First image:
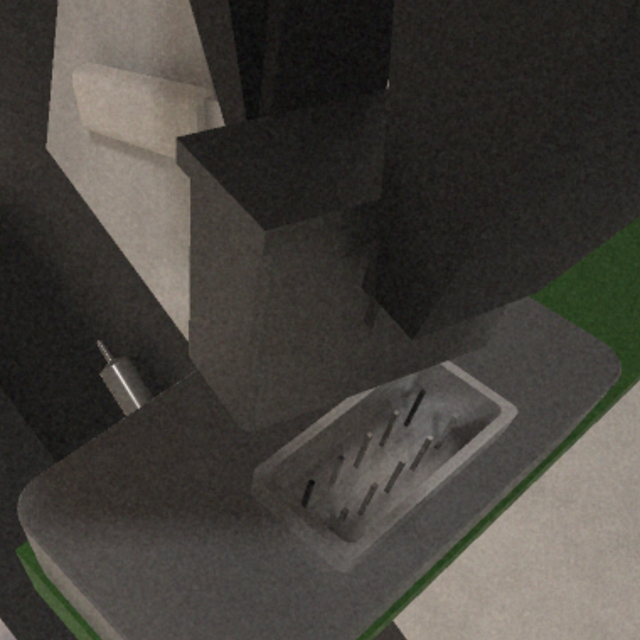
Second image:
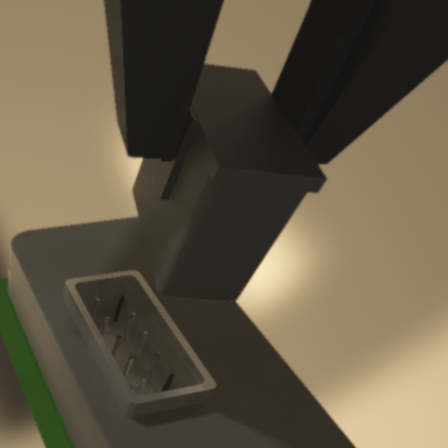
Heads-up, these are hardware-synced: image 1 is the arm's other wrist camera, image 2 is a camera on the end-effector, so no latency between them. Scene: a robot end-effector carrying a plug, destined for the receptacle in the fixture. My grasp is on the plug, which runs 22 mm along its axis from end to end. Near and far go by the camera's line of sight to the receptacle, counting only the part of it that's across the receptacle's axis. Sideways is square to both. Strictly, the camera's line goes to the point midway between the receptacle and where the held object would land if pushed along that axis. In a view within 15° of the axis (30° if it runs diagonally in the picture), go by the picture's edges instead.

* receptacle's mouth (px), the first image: (389,440)
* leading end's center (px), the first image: (339,348)
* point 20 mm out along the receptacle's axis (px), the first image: (448,321)
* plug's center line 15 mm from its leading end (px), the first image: (375,217)
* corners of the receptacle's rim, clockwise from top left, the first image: (265,473), (422,352), (505,409), (350,547)
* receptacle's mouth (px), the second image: (134,329)
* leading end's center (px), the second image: (179,240)
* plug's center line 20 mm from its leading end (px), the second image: (233,126)
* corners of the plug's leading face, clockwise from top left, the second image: (130,188), (198,195), (239,303), (157,296)
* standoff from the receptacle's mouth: 14.6 mm
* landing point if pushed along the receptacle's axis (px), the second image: (156,302)
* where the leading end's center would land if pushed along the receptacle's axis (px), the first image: (314,431)
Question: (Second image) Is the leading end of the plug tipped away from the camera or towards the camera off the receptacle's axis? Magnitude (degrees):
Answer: 0°
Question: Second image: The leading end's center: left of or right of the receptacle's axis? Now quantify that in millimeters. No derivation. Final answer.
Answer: right, 2.2 mm
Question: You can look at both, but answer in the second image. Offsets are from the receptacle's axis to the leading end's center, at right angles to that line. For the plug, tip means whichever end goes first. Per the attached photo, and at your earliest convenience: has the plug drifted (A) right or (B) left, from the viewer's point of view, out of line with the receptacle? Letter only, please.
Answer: A
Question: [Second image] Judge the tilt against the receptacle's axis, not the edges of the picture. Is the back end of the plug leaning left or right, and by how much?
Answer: Right, 4°
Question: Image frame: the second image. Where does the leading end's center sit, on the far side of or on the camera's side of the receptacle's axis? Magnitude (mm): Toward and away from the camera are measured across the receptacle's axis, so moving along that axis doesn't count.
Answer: far side, 10.0 mm
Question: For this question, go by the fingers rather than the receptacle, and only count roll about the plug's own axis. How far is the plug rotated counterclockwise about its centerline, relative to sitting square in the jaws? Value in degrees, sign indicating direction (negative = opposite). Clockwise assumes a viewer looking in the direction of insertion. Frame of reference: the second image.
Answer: 0
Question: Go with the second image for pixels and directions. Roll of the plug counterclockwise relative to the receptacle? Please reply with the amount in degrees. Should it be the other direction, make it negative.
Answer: -16
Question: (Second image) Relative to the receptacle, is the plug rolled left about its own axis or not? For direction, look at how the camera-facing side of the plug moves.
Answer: yes
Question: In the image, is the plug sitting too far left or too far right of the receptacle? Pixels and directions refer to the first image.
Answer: Left
